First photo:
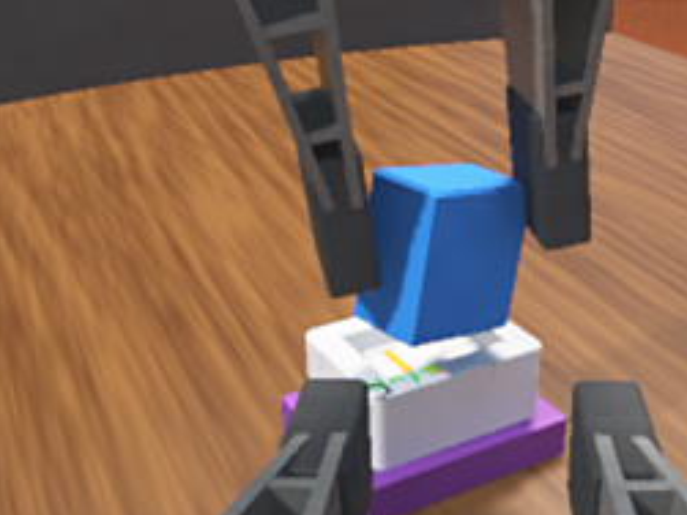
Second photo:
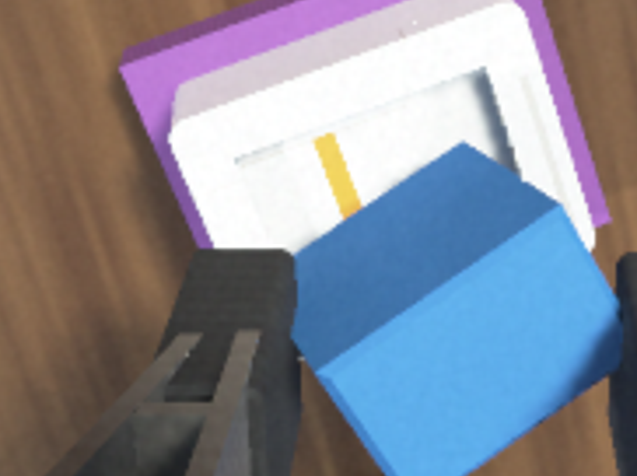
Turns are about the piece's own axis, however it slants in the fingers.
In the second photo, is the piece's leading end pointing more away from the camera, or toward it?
away

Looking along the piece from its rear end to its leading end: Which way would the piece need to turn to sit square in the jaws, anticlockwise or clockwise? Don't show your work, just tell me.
clockwise

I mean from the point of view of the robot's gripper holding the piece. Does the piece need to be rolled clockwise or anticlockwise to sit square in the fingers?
clockwise
